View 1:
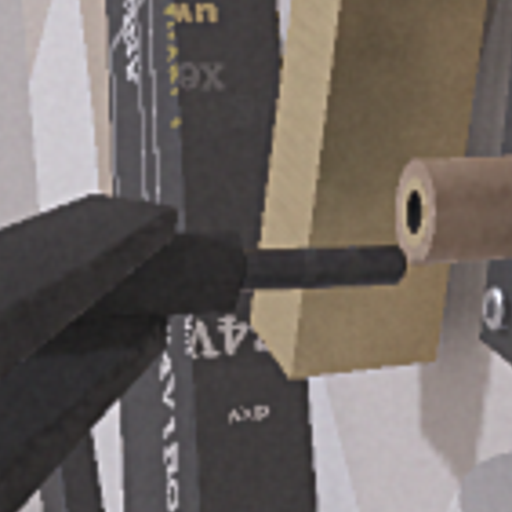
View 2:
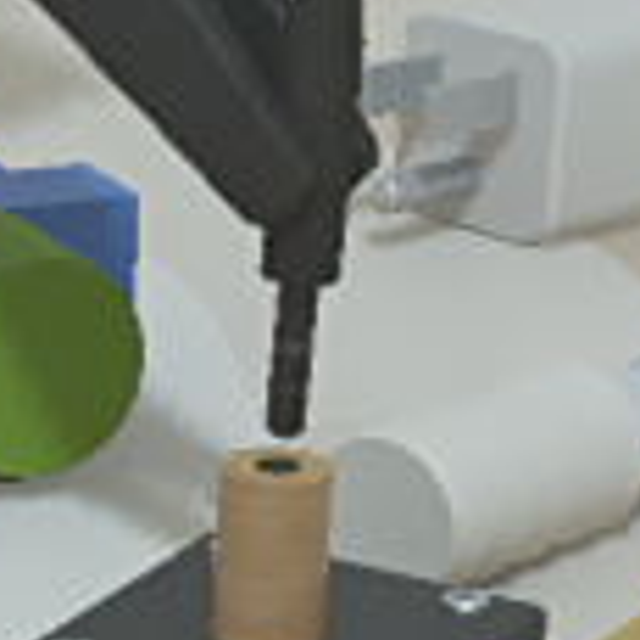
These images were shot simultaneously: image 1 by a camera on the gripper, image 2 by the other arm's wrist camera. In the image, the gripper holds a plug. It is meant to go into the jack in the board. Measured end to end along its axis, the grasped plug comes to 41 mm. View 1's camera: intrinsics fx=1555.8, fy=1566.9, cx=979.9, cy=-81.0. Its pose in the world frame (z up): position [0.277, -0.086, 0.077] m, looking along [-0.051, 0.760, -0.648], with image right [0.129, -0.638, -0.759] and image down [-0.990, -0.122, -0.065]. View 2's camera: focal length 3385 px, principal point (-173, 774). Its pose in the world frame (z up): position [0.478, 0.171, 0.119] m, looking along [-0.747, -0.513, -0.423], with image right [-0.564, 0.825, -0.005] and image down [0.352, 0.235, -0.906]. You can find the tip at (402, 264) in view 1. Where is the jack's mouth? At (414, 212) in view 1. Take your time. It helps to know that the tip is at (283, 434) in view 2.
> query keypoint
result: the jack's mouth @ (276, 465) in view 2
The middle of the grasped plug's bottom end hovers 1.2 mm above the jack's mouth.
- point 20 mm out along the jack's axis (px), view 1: (172, 225)
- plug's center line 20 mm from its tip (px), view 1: (153, 274)
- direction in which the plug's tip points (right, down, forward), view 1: [0.79, 0.09, 0.60]
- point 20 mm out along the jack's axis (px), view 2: (289, 230)
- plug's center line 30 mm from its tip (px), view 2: (319, 83)
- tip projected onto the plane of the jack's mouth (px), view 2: (283, 447)
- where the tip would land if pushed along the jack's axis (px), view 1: (415, 263)
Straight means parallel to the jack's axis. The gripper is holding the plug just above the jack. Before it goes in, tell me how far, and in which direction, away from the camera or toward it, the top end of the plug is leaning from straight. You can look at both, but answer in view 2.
3 degrees, toward the camera
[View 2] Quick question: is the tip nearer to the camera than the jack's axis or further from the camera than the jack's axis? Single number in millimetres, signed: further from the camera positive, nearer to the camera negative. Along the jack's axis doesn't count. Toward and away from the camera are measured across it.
4.5
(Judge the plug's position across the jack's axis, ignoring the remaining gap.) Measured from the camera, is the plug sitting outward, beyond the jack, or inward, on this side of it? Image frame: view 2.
Outward
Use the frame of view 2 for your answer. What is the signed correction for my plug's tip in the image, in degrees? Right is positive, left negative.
2°
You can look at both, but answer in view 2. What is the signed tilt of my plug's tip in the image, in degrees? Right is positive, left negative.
-2°
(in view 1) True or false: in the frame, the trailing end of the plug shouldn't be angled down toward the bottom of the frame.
False
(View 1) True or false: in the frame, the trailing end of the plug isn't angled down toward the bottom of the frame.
True
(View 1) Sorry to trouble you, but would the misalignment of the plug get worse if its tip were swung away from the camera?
No
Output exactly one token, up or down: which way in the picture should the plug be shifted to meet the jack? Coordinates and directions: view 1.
up
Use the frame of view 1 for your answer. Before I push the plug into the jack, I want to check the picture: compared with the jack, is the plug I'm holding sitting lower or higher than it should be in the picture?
lower
